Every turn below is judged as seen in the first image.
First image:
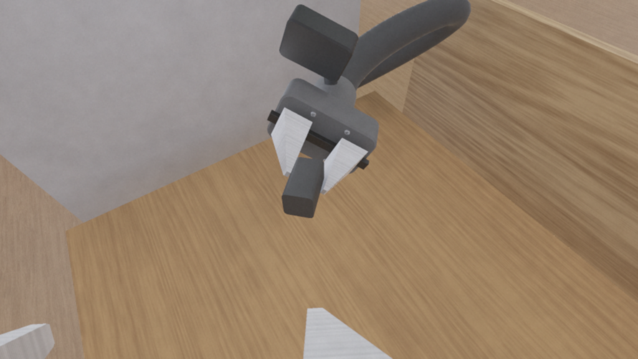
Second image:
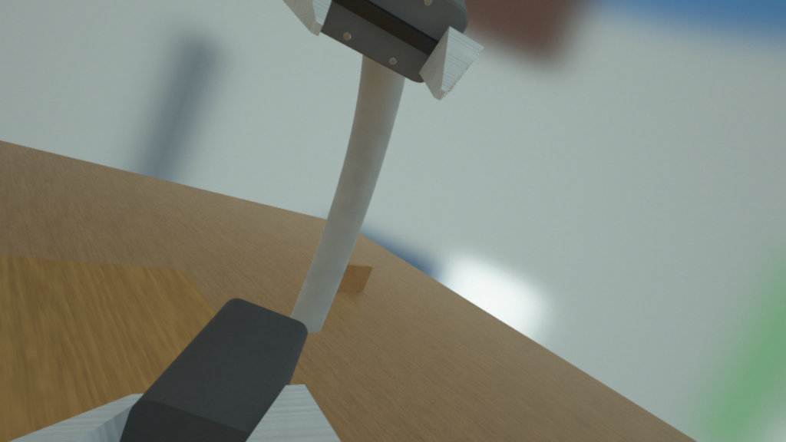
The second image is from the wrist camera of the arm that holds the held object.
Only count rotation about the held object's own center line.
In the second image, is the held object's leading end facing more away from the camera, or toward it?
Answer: Away
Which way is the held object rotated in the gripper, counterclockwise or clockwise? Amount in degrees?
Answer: 27° counterclockwise
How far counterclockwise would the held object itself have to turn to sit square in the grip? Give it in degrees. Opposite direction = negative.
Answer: -27
